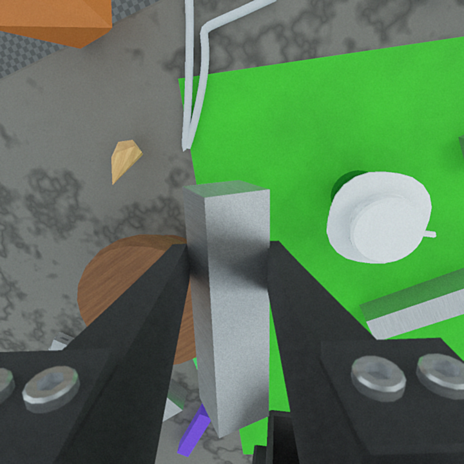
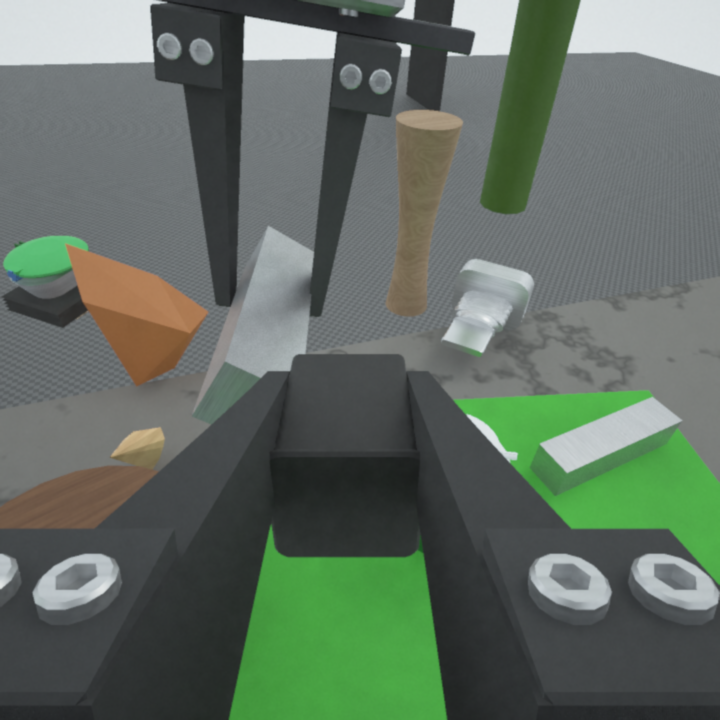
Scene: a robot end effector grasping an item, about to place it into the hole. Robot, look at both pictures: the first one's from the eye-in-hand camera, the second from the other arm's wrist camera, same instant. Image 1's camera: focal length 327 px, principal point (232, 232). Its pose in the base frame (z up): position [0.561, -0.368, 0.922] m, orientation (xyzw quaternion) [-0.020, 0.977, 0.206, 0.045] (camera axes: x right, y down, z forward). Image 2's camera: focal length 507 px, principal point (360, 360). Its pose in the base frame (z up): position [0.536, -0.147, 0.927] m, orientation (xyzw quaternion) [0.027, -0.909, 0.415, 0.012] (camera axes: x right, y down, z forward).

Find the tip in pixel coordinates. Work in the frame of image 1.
(233, 406)

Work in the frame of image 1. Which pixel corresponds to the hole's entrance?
(301, 439)

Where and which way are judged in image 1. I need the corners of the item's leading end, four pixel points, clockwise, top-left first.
(199, 397), (244, 380), (269, 416), (219, 438)

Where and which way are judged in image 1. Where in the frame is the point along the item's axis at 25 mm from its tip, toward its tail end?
(231, 358)

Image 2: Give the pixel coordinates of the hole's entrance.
(349, 398)

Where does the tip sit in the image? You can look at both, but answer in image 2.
(245, 406)

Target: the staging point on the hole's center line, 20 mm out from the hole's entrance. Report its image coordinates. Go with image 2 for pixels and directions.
(350, 356)

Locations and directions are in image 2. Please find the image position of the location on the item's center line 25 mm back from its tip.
(257, 354)

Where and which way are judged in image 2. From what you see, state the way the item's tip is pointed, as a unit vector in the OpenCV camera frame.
[0.03, 0.58, -0.81]

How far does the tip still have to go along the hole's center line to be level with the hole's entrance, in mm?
5.6 mm

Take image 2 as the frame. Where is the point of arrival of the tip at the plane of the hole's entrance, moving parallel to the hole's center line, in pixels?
(241, 419)

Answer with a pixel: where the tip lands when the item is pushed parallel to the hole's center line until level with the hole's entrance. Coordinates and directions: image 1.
(233, 416)

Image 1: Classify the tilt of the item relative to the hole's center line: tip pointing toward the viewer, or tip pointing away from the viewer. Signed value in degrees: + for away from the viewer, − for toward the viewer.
3

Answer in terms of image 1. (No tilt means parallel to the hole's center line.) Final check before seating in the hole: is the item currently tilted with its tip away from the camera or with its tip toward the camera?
It is tilted with its tip 3° away from the camera.

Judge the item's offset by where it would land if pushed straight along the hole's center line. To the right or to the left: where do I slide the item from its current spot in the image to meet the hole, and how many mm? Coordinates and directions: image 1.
To the right, 28.8 mm

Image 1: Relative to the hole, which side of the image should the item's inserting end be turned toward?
Left

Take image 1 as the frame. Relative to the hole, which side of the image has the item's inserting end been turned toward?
Right

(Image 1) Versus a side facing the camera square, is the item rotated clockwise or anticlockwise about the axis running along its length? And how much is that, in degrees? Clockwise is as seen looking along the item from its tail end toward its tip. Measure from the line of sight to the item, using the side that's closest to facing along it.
23° anticlockwise

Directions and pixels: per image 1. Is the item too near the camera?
No

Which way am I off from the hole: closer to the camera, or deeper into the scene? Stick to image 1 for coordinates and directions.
Deeper into the scene.

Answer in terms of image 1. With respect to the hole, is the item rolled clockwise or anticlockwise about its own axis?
Anticlockwise

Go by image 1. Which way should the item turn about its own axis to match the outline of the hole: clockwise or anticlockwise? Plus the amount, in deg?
33° clockwise

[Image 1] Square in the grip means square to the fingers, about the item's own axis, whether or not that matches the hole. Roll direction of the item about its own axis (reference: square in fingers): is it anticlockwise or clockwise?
Anticlockwise

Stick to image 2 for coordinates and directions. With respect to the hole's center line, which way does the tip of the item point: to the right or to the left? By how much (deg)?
2° right

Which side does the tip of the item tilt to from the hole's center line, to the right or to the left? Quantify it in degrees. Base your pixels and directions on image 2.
2° right
